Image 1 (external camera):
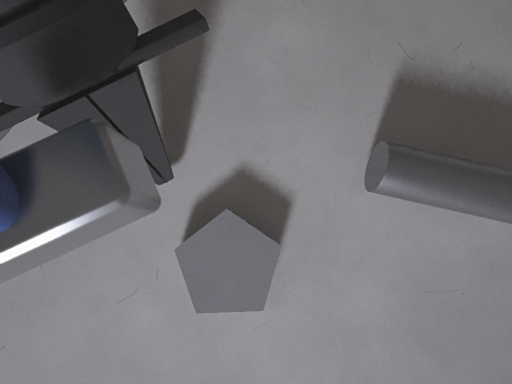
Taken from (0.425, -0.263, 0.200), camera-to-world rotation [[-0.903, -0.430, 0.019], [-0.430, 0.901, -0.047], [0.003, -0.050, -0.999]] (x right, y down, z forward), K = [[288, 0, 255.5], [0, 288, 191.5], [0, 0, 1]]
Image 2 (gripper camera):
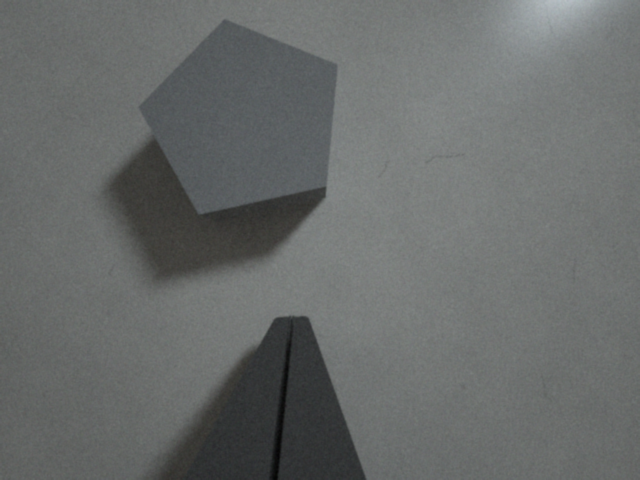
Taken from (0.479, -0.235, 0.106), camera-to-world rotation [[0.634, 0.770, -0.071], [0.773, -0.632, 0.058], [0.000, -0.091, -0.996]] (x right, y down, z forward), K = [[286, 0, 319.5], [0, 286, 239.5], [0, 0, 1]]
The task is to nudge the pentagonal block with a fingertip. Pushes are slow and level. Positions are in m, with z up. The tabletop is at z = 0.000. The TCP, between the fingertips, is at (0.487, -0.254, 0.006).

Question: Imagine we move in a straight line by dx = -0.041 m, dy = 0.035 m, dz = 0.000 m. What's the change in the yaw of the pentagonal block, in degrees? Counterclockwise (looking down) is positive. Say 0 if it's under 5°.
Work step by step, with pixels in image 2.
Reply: The push goes from (292, 320) to (298, 167).
In image 2, it goes mostly up.
The center of mass is at (250, 127).
The push's line passes right of the center of mass.
Pushing up, right of the center of mass, turns it counterclockwise.
Answer: 11

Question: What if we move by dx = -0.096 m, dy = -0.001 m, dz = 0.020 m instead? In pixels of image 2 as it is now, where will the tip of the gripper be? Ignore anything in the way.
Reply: (80, 79)

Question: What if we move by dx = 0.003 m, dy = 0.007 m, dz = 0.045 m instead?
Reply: (310, 355)

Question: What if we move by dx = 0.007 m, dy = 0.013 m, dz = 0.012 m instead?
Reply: (337, 319)

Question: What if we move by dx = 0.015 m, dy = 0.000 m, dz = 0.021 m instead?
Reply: (320, 380)
